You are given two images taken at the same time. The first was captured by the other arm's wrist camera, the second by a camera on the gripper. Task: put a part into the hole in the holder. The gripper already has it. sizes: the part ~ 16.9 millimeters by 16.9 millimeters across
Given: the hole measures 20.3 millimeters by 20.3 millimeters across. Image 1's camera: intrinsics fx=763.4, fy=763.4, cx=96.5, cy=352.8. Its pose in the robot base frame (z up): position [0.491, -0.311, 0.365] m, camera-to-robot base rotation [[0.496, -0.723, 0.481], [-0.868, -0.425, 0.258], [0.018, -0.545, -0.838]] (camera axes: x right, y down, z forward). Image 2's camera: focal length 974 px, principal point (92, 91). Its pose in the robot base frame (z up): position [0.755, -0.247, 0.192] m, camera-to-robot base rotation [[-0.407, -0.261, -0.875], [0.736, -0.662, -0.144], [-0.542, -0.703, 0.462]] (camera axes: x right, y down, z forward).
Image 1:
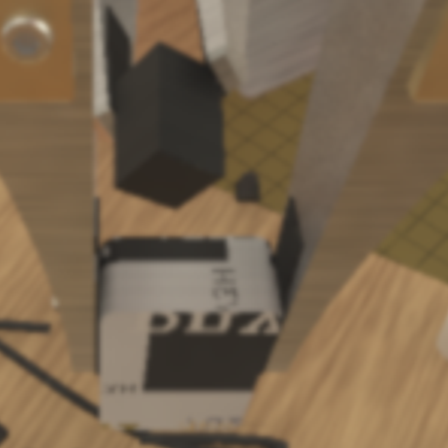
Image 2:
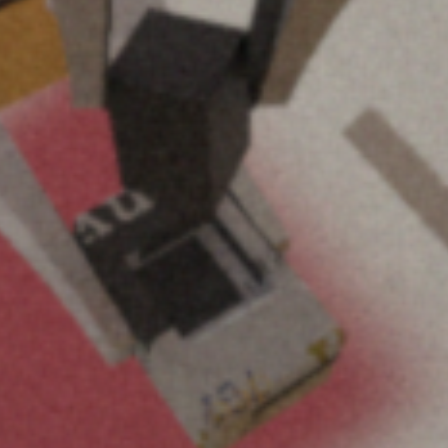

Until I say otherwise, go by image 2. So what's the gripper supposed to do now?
Tilt the part's tail end 8 degrees right and 7 degrees toward the camera, pivoting on its tip. Turn it 32 degrees clockwise, as seen from its tail end. Shift the part 0.004 m right and 0.007 m toward the camera. Then slide it straight in.
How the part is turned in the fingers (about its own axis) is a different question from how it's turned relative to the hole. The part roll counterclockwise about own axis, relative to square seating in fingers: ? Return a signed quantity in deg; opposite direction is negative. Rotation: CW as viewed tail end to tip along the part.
-28
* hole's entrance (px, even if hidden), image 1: (176, 301)
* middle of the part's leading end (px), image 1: (168, 183)
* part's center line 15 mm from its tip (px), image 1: (167, 123)
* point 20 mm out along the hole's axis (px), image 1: (171, 223)
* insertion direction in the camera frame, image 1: [0.00, 0.87, -0.49]
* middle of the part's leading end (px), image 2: (187, 167)
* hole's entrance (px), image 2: (199, 270)
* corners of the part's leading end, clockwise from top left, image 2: (162, 121), (251, 145), (214, 219), (121, 190)
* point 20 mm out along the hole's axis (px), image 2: (207, 217)
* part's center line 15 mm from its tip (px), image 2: (181, 106)
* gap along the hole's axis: 0.024 m
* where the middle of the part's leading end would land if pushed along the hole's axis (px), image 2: (179, 235)
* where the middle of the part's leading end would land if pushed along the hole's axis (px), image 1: (174, 278)
